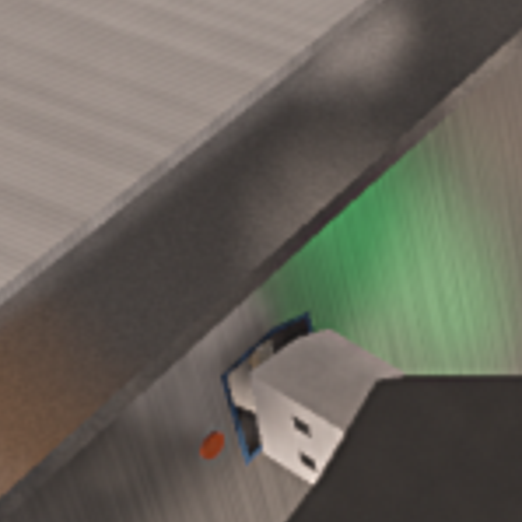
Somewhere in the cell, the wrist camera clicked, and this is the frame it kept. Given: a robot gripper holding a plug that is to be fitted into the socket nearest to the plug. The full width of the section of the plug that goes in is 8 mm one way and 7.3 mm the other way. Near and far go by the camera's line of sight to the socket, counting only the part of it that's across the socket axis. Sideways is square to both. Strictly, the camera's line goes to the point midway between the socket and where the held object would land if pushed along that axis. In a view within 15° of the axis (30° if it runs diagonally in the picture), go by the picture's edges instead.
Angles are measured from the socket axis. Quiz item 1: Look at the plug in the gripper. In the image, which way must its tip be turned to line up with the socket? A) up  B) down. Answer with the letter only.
B
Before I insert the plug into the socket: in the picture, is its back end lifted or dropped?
Dropped
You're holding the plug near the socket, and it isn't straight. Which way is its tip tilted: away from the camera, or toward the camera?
away
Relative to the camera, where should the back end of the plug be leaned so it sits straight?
Away from the camera
